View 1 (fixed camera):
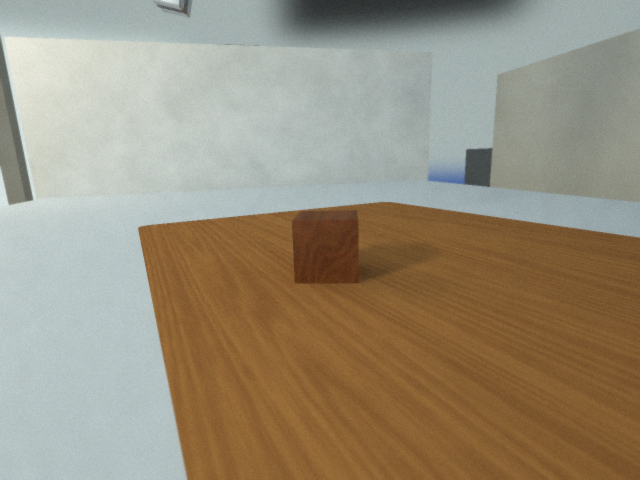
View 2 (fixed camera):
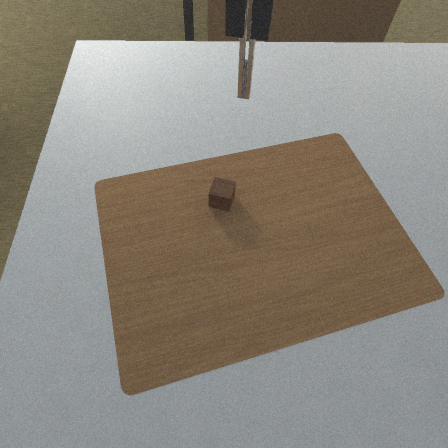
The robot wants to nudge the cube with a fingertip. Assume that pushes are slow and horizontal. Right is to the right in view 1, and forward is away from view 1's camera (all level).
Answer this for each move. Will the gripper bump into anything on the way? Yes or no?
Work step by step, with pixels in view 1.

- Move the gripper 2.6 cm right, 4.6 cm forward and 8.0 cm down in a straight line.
Path of the gripper's tip: [170, 9] to [264, 196]
Height above the table: 11.0 cm to 3.0 cm
Nothing is in the way.
Answer: No
